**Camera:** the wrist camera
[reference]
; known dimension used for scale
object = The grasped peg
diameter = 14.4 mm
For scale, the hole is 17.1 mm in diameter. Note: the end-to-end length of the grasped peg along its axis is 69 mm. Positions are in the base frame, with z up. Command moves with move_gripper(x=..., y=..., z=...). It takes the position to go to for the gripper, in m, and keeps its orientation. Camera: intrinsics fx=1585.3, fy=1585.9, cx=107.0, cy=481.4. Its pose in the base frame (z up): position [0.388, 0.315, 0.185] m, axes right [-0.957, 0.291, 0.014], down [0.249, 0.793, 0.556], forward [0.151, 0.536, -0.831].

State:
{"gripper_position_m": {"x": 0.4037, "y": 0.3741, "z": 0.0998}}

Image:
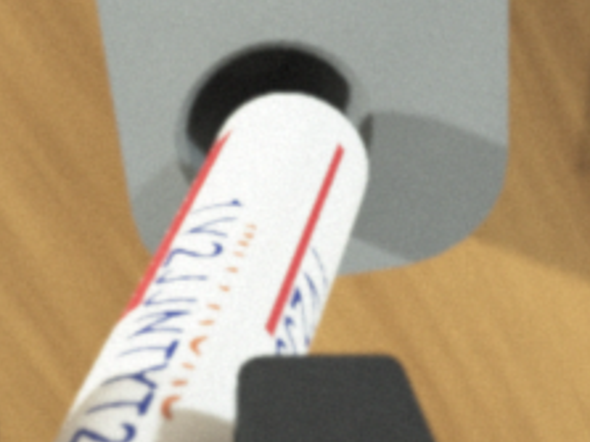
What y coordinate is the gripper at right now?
0.3741 m
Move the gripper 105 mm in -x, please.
move_gripper(x=0.2987, y=0.3741, z=0.0998)
